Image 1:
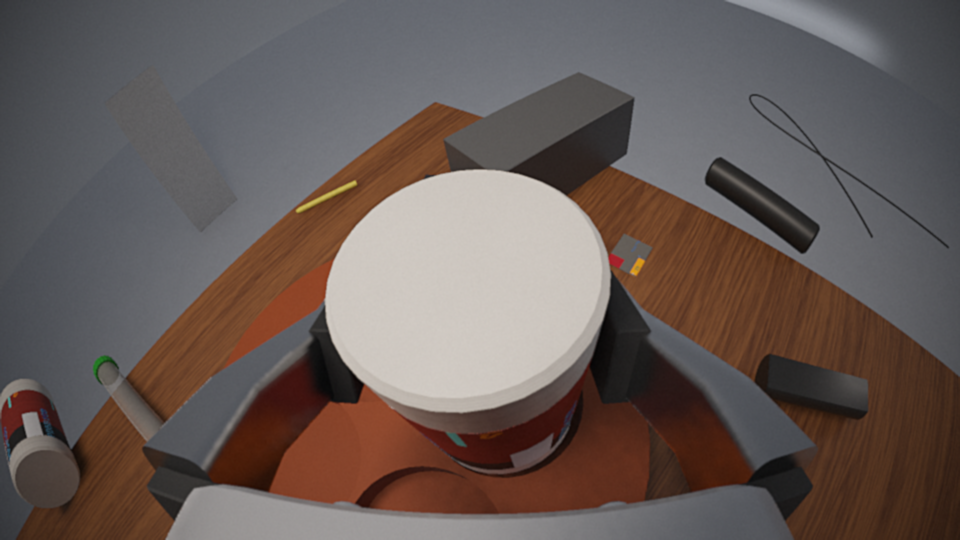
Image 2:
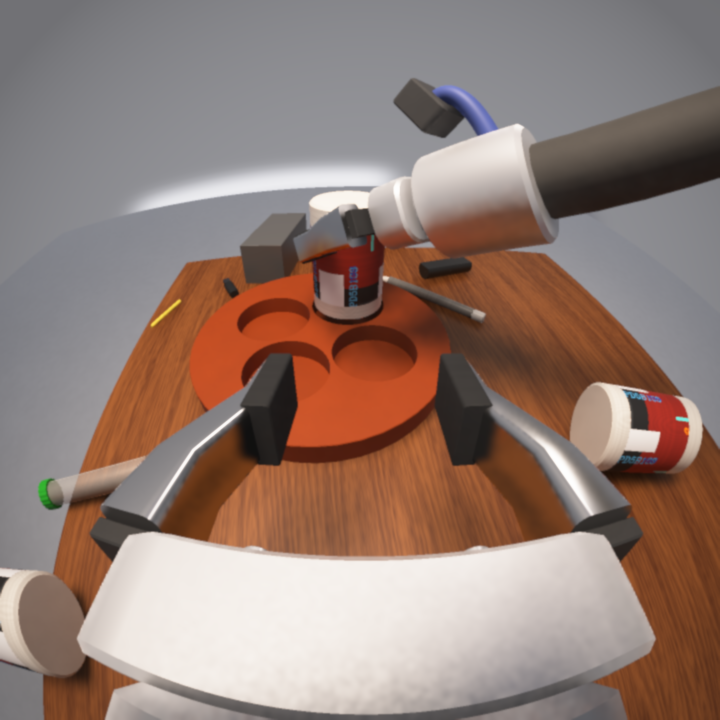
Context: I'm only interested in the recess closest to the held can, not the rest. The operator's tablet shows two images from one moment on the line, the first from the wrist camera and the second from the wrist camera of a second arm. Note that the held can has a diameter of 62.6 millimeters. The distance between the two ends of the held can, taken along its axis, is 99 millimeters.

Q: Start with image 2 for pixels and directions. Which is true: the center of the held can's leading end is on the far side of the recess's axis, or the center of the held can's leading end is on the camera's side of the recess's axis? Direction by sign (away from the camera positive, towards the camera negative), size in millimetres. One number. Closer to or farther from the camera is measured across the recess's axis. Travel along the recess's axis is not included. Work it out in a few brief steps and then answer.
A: Image 2: leading end at [347, 301], recess at [347, 303]
Image 1: leading end at [499, 401], recess at [504, 400]
Let g be the gap along the axis, d the offset away from image 2's camera, and s the offset to the right in image 2
s ≈ 0.0 mm
In image 2 it looks 1.9 mm out along the axis: 0.84 g + 0.54 d = 1.9
In image 1 it looks -2.2 mm across the axis (right is positive): 0.84 d + 0.54 s = -2.2
Solving: g = 3.9 mm, d = -2.6 mm
So: -2.6

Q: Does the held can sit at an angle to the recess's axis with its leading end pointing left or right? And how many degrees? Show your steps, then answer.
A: Leading end at [347, 301]
50 mm back along its center line: [348, 253]
If it were straight, that would be at [348, 253]
The difference has a component of 0.1 px right
At about 1.16 px/mm, that's 0.1 / 1.16 = 0.1 mm
Its top leans asin(0.1 / 50) = 0° that way
So: 0°
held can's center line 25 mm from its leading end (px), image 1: [493, 382]
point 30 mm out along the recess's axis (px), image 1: [498, 376]
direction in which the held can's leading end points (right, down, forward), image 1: [0.13, 0.58, 0.80]
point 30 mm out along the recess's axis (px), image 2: [347, 276]
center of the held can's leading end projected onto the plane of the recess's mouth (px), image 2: [347, 305]
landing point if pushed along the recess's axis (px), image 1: [500, 404]

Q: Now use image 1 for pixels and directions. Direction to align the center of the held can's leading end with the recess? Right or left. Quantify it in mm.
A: 2.3 mm right

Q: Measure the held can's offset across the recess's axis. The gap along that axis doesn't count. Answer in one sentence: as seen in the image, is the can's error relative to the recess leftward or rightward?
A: Its error is leftward.
